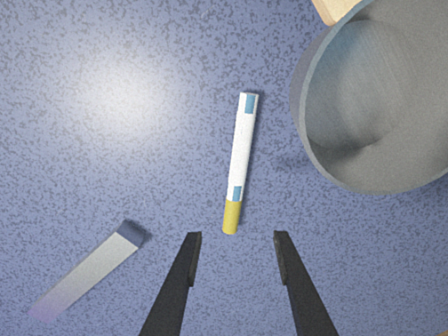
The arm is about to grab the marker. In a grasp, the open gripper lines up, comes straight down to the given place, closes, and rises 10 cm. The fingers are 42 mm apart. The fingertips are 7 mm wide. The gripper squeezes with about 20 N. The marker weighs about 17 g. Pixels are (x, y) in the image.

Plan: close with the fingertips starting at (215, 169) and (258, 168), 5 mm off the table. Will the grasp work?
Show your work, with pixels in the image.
Way in: clear.
The fingers overlap it by 11 mm from their tips.
Width at the pads: 16 mm
Once gripped, the pads press on it about 5° from head-on.
Weight: about 17 g
Center of mass: (238, 170), 1 mm horizontally from the middle of where it's gripped
The pads can hold that.
Answer: Yes
